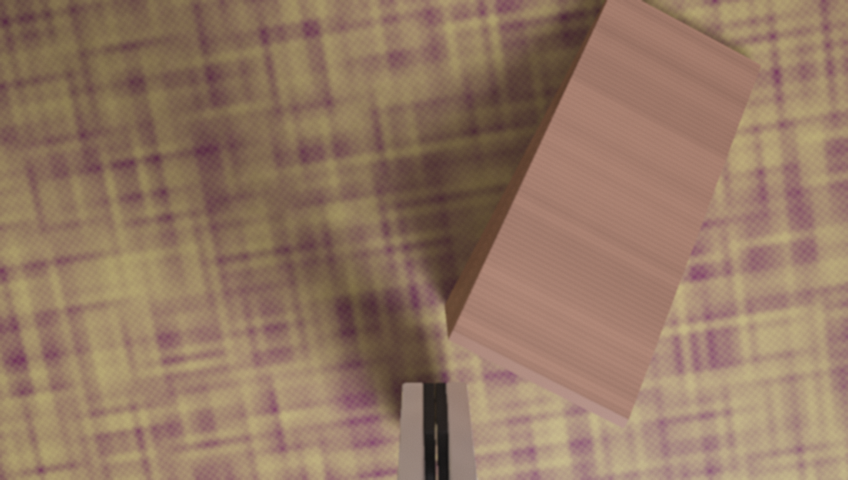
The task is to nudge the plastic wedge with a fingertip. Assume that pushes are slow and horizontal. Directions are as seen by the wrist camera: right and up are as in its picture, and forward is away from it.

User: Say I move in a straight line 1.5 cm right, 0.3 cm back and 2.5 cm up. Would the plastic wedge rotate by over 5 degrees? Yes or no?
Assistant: No

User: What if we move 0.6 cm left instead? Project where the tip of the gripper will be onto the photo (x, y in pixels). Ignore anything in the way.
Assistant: [411, 416]

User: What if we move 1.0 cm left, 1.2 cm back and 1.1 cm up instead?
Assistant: [389, 381]
